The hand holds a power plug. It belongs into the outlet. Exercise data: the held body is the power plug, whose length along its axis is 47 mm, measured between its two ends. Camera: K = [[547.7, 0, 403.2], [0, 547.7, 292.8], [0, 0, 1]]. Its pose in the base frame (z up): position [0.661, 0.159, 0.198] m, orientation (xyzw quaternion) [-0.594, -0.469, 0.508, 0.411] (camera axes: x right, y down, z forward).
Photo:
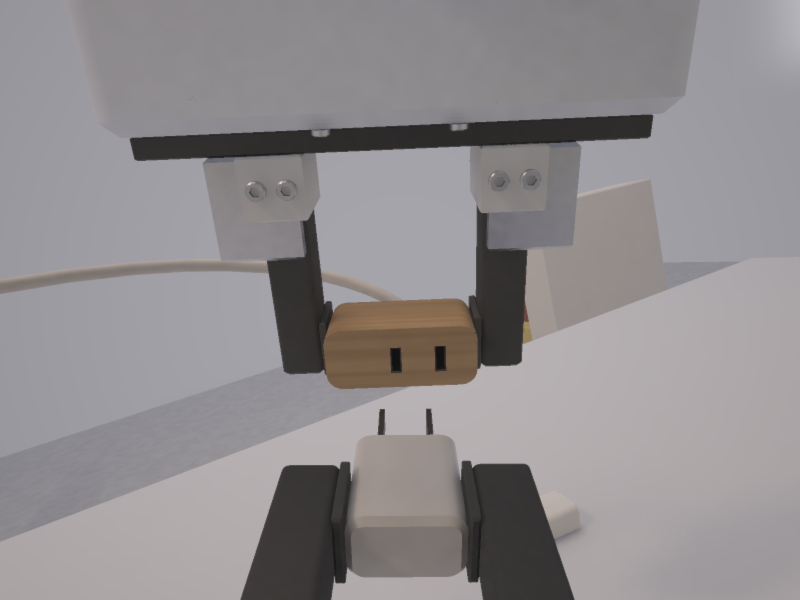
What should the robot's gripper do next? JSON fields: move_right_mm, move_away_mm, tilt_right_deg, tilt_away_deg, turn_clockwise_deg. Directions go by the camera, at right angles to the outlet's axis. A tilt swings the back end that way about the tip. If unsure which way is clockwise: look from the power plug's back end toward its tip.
{"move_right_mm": 4.1, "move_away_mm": -12.7, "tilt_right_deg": 0, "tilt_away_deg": 0, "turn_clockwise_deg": -2}
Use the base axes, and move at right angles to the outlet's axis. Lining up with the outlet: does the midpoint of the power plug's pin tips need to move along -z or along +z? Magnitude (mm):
+z, 11.5 mm
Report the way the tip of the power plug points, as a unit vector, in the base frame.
[-0.98, 0.09, 0.19]
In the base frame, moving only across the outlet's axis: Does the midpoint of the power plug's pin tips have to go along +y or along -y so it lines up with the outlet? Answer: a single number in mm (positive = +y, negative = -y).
6.2
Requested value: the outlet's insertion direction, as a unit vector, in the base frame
[-0.98, 0.09, 0.19]
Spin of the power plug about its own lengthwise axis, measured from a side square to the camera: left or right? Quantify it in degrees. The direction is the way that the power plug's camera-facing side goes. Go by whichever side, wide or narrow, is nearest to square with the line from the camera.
0°
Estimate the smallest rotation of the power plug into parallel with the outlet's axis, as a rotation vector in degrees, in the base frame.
[0, 0, 0]
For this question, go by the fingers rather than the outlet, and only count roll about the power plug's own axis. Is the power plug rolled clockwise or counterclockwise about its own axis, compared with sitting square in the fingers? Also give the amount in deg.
0°
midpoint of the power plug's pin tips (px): (405, 417)
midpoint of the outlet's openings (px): (418, 359)
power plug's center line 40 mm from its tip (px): (406, 524)
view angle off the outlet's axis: 27°
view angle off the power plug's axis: 33°
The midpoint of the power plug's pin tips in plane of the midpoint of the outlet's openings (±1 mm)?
no
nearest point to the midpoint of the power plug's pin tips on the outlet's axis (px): (419, 376)
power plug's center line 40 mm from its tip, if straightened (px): (406, 524)
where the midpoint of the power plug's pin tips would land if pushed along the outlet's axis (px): (405, 398)
